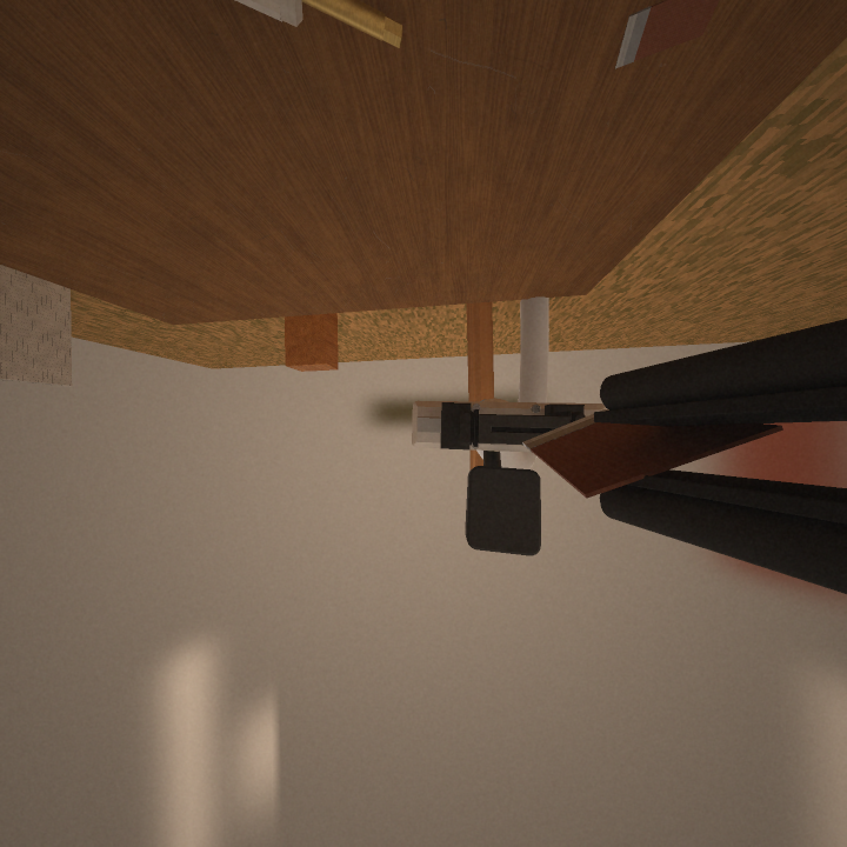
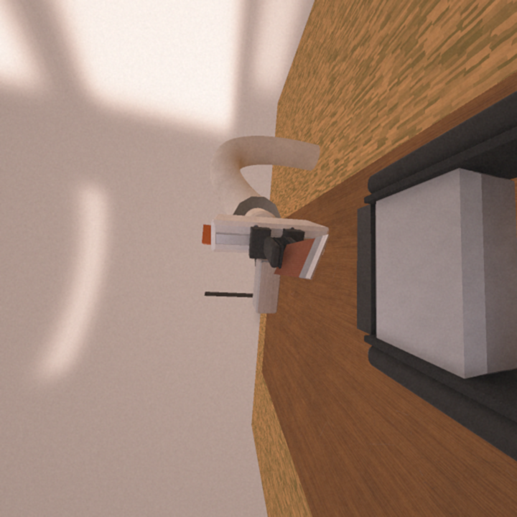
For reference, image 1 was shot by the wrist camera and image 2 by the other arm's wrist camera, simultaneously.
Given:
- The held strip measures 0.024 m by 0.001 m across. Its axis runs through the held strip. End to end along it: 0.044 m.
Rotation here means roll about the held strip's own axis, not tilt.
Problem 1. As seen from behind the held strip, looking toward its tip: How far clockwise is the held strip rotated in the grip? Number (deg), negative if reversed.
-25
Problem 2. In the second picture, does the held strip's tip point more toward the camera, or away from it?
toward
